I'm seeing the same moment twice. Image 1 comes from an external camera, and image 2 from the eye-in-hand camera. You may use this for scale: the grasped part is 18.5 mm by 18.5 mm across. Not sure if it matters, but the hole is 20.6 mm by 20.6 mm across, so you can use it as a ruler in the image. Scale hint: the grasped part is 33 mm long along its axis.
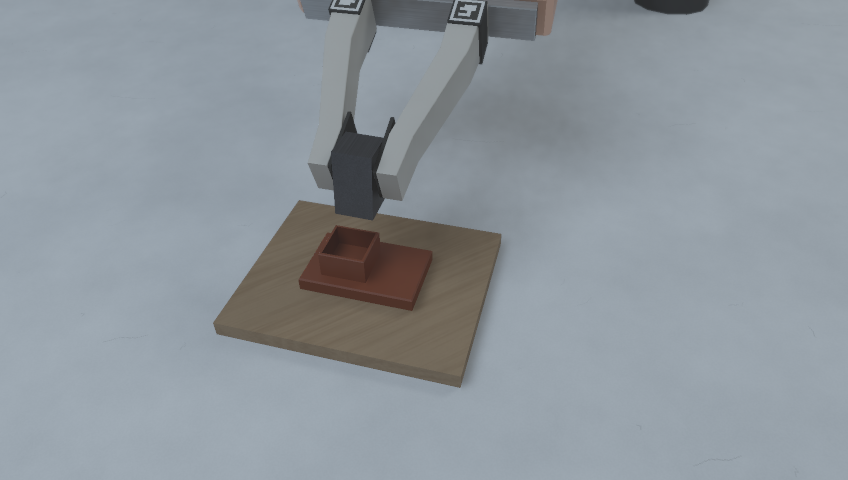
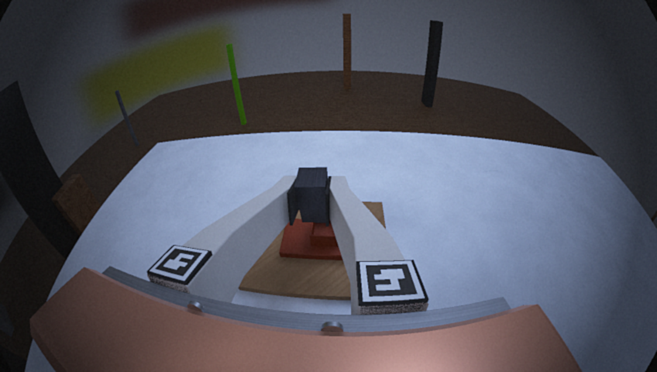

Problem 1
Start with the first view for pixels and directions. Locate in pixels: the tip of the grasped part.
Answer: (360, 205)
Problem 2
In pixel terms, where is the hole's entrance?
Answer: (349, 242)
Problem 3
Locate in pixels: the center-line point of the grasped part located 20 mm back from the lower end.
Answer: (359, 170)
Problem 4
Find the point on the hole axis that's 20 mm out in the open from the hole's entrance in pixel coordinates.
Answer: (345, 210)
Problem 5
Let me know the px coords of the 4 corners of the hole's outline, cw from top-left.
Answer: (337, 226), (375, 233), (361, 260), (321, 252)
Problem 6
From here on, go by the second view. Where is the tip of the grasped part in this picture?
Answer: (316, 212)
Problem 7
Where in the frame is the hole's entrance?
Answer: (325, 224)
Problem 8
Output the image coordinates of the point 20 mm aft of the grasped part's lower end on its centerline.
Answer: (313, 192)
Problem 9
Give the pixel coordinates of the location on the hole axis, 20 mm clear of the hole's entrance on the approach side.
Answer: (324, 206)
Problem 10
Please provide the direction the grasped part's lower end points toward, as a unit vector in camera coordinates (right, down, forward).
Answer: [0.06, 0.73, 0.68]
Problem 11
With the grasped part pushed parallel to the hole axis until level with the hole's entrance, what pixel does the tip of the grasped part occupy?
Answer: (318, 229)
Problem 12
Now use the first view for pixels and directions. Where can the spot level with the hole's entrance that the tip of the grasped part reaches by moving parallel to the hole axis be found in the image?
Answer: (363, 237)
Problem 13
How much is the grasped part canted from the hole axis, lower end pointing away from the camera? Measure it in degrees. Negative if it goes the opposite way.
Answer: -1
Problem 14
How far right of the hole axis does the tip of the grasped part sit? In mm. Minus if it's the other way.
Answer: 7
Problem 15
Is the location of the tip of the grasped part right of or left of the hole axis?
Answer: Right
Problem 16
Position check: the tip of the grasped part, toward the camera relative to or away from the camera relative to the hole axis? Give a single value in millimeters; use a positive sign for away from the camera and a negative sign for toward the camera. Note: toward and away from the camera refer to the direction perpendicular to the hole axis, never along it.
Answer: 3
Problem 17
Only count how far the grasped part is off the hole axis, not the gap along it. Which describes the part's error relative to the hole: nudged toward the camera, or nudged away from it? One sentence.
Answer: It's nudged away from the camera.
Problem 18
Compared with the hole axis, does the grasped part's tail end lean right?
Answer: Yes
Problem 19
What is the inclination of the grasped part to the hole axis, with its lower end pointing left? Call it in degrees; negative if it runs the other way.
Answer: 2
